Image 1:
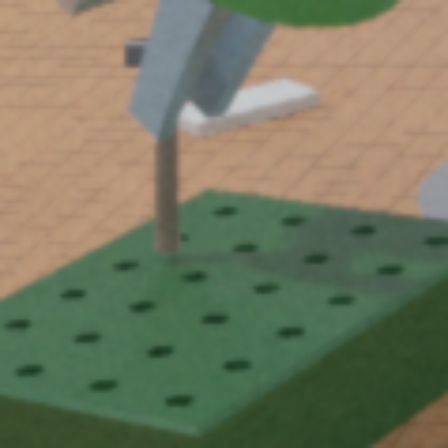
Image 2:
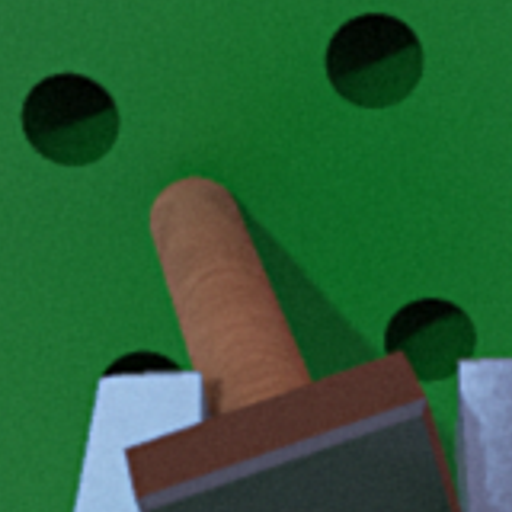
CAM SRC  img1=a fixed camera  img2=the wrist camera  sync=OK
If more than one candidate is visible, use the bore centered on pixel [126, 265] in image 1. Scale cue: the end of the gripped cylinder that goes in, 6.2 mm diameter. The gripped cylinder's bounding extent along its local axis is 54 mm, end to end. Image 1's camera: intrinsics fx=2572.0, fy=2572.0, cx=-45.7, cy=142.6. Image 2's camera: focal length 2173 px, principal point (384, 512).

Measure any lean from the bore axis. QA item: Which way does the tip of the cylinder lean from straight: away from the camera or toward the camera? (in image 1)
The tip leans 9° toward the camera.
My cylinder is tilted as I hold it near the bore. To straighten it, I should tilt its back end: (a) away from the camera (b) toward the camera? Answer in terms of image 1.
b
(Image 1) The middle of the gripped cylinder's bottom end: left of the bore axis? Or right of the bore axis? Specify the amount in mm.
10.6 mm right
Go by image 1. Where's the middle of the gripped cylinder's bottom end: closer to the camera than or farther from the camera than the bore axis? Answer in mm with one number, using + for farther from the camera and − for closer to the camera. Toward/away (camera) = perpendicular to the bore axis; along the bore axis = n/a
+0.4
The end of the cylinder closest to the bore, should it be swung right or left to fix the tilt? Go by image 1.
It should be swung right.
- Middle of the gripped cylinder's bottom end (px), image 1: (167, 251)
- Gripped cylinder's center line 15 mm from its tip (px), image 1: (166, 192)
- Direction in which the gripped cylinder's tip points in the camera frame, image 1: [0.03, 0.99, 0.15]
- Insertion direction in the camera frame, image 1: [0.13, 0.95, 0.29]
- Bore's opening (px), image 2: (70, 120)
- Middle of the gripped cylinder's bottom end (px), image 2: (194, 220)
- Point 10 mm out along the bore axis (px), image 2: (54, 171)
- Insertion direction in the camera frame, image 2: [-0.02, -0.49, 0.87]
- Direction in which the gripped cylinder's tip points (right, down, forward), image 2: [-0.20, -0.44, 0.88]
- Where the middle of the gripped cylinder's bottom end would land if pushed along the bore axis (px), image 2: (196, 207)
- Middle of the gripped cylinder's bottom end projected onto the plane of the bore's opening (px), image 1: (168, 260)
